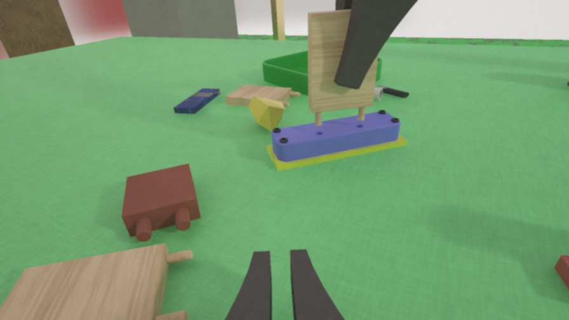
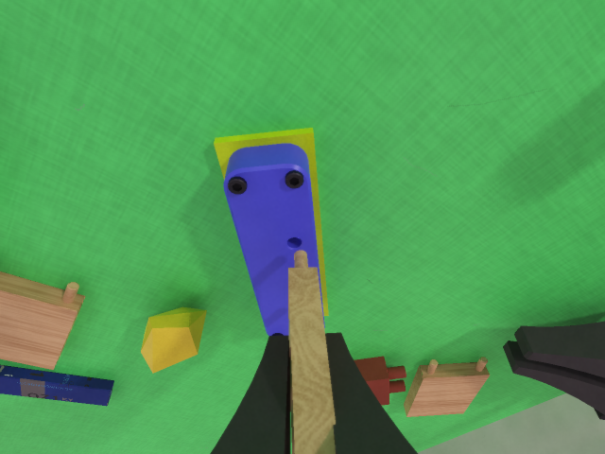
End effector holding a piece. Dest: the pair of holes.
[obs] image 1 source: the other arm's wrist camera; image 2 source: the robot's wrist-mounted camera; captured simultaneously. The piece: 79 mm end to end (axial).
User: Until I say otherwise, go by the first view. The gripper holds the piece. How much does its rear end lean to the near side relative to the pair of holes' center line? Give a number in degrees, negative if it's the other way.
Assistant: 0.7

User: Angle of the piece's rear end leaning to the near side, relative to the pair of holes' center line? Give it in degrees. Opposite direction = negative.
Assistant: 0.7

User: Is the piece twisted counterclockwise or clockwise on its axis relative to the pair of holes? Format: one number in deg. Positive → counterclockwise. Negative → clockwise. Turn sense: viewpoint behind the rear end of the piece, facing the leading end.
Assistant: -6.8

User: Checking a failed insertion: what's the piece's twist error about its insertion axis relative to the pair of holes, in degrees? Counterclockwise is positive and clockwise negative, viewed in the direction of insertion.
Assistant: -6.8°

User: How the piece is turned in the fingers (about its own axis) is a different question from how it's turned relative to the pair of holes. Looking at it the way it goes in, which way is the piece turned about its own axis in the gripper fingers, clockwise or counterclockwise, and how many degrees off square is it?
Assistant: 2.8° clockwise

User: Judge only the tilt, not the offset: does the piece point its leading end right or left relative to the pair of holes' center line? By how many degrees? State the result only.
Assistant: left, 0.3°
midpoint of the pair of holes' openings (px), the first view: [339, 129]
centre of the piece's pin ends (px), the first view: [339, 122]
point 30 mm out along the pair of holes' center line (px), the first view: [340, 92]
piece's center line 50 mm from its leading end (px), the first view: [342, 56]
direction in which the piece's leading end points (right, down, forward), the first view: [0.05, 0.85, 0.53]
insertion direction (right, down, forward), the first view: [0.06, 0.86, 0.51]
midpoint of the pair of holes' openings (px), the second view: [299, 272]
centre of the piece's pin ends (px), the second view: [299, 283]
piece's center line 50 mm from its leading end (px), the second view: [307, 404]
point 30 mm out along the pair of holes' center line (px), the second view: [301, 333]
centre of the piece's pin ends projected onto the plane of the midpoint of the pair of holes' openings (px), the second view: [299, 272]
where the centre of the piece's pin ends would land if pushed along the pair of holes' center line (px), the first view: [339, 129]
